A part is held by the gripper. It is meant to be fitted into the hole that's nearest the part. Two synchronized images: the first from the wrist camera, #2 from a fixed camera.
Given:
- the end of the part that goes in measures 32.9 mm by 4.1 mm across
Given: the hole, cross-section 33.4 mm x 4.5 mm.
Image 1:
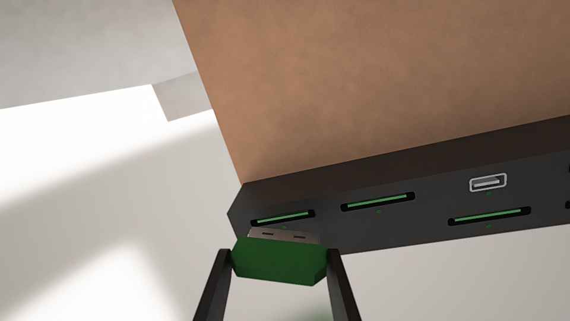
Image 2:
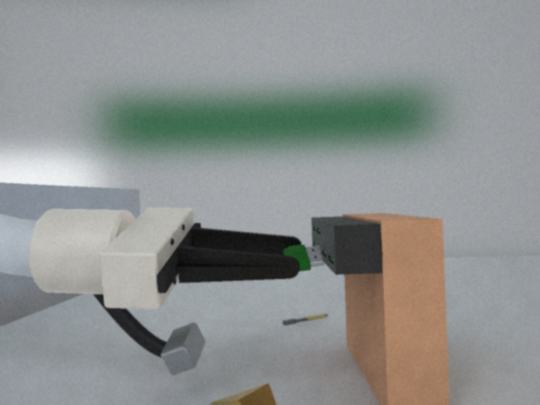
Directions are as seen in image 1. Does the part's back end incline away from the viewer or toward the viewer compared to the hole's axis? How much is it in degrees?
Toward, 4°

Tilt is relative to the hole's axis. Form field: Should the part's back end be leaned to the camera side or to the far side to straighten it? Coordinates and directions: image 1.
The back end should be leaned 4° to the far side.

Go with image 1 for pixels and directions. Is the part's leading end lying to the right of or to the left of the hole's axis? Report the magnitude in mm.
Right, 2.7 mm

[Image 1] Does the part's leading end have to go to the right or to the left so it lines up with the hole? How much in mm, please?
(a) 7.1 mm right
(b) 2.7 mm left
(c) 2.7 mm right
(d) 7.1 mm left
b

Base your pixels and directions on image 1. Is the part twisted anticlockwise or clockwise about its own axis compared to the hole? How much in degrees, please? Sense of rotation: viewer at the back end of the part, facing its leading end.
Clockwise, 16°

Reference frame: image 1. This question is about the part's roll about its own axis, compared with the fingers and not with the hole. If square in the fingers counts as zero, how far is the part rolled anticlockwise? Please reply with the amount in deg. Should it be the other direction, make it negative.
-1

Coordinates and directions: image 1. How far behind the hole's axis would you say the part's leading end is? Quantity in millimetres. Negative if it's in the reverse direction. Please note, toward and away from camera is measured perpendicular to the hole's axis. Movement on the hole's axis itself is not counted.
2.4

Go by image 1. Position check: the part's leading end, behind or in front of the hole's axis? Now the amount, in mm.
Behind, 2.4 mm
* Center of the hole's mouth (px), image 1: (281, 218)
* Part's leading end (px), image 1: (284, 233)
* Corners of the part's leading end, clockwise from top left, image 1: (251, 226), (320, 233), (319, 240), (251, 233)
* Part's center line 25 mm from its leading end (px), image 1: (275, 270)
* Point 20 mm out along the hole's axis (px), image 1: (276, 245)
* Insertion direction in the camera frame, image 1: [0.12, -0.38, 0.92]
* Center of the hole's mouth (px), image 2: (330, 259)
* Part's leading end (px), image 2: (320, 255)
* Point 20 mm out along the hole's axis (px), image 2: (305, 260)
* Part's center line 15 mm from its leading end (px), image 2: (301, 257)
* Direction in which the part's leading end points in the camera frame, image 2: [0.99, -0.11, 0.02]
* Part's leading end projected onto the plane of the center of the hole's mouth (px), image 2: (330, 254)
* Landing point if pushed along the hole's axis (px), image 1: (286, 223)

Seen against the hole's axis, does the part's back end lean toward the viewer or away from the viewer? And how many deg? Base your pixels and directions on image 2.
0°
